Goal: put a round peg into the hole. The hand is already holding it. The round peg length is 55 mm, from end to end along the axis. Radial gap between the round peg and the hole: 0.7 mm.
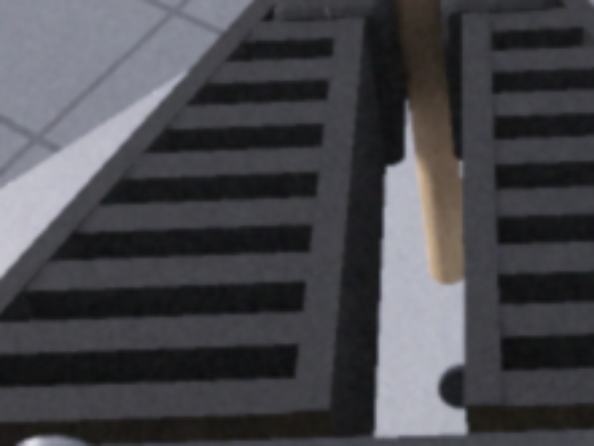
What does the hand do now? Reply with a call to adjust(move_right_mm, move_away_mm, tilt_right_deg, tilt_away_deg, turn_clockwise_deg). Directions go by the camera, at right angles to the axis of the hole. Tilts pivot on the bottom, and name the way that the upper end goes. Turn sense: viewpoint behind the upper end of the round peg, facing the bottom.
adjust(-0.3, -0.3, -1, 0, 0)
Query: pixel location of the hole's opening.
(461, 386)
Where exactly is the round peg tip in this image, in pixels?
(449, 270)
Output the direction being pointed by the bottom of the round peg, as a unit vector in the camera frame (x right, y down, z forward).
[0.05, 0.74, 0.67]
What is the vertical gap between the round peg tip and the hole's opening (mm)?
25
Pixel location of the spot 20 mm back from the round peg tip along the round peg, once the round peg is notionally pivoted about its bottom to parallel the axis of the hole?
(435, 155)
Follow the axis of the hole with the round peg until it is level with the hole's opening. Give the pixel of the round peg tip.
(463, 383)
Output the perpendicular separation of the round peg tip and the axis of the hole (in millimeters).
0
